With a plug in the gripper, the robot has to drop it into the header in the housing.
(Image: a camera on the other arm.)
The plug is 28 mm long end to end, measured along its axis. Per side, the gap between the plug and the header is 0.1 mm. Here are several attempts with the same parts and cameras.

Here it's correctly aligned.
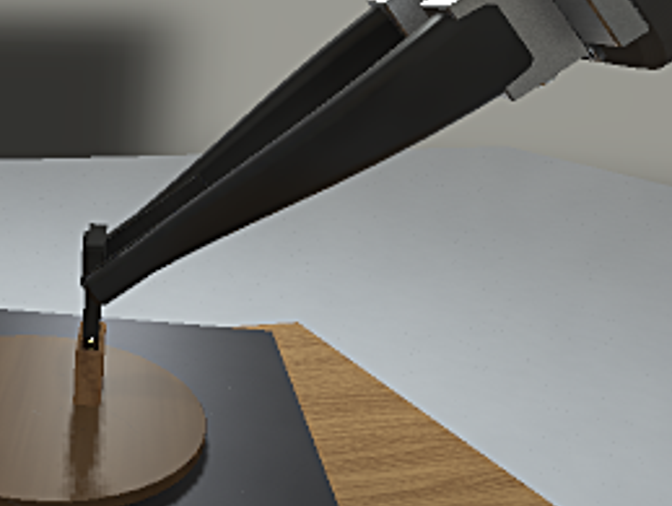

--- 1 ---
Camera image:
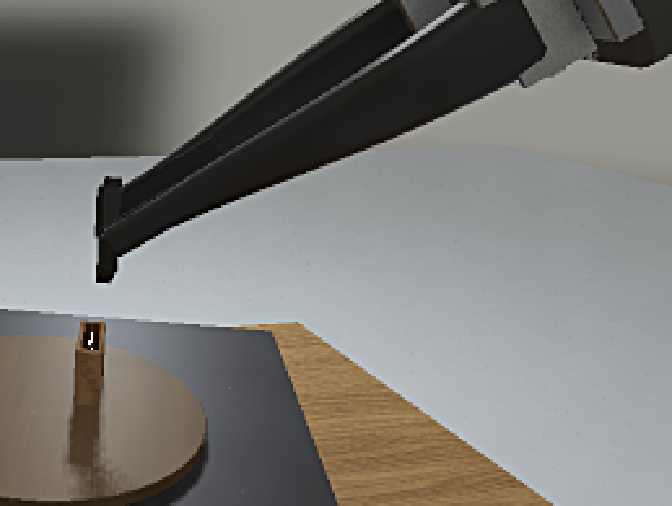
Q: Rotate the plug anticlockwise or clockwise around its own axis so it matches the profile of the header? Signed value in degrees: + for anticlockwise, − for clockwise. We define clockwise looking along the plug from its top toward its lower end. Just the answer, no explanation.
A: -7

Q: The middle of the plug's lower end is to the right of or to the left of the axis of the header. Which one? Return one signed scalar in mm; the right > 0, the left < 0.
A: +3.4
